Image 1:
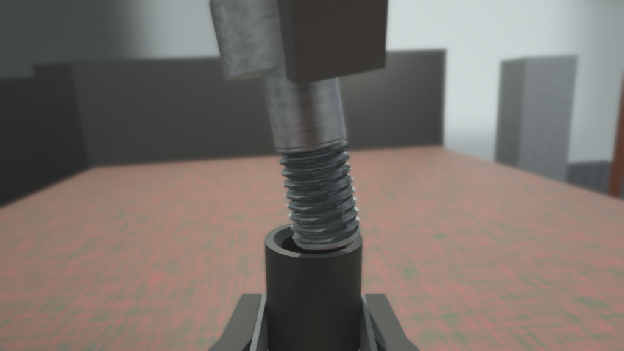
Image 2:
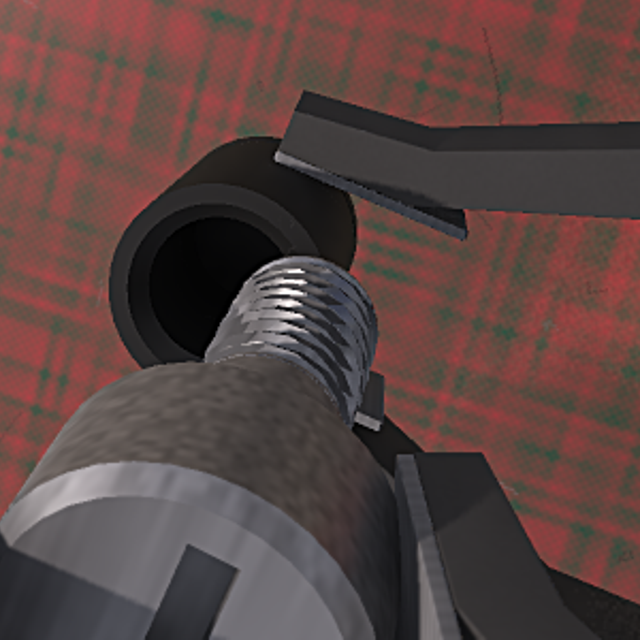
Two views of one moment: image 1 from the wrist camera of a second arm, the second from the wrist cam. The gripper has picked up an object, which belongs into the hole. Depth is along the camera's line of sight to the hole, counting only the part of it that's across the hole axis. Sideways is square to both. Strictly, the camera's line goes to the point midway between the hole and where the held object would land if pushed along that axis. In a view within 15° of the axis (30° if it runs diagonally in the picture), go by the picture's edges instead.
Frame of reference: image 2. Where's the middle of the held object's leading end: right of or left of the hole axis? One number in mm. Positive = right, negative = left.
9.9

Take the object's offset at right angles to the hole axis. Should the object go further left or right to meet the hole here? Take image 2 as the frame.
left

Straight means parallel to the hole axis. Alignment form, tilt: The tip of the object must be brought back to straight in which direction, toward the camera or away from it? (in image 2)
The tip must be brought back 10° away from the camera.

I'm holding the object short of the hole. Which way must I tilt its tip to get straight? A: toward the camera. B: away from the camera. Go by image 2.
B

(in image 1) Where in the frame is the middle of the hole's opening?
(313, 237)

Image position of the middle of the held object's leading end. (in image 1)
(327, 236)

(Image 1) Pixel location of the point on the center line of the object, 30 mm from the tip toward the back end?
(304, 106)

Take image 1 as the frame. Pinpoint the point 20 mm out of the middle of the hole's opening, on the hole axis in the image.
(313, 161)

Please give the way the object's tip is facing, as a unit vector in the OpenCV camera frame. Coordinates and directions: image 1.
[0.17, 0.96, 0.23]

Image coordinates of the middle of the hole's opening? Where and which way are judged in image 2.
(217, 294)

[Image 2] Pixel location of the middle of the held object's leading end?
(307, 320)

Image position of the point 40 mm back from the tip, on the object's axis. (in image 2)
(213, 547)

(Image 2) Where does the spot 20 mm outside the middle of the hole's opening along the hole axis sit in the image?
(176, 353)

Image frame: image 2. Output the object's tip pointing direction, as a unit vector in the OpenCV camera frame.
[0.25, -0.25, 0.94]

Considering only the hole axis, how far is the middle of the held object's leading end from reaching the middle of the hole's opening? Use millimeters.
4.3 mm

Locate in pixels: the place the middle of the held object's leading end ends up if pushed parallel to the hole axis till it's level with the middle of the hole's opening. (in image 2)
(312, 308)

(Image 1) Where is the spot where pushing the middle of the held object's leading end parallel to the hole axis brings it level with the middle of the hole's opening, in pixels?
(327, 254)
